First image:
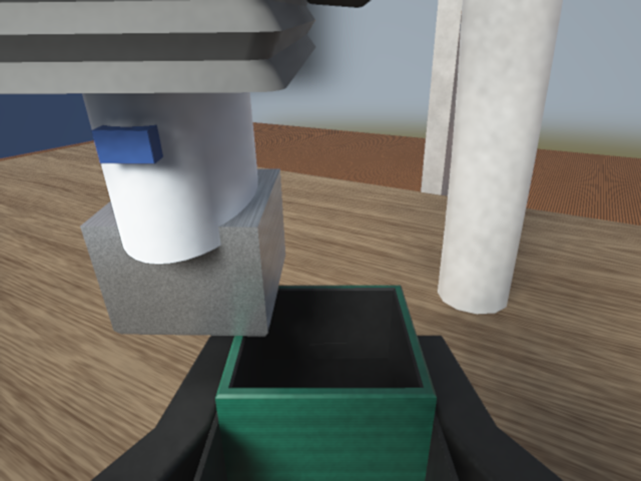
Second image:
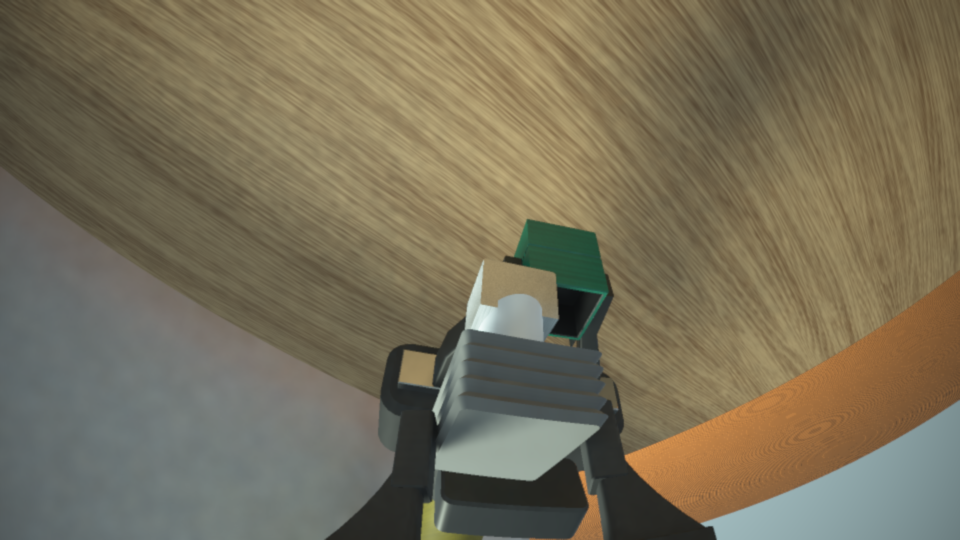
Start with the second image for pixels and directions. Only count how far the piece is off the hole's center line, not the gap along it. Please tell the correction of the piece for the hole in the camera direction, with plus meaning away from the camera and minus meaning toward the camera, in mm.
+17 mm

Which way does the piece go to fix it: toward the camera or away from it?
Away from the camera, 17 mm.

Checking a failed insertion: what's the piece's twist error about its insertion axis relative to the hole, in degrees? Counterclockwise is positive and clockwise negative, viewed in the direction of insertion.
-2.0°

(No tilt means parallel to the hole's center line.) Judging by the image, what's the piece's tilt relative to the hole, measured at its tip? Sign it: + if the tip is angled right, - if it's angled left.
1.6°

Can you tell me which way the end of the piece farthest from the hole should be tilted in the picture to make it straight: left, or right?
Right

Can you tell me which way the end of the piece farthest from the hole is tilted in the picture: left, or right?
Left

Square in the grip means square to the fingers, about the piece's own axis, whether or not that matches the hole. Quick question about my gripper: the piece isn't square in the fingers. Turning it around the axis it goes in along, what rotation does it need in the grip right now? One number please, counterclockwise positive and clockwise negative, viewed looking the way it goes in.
17.4°

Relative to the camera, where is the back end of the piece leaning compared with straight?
Away from the camera

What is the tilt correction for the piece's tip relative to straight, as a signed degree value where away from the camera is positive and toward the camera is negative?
+3.1°

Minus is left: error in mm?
-18 mm
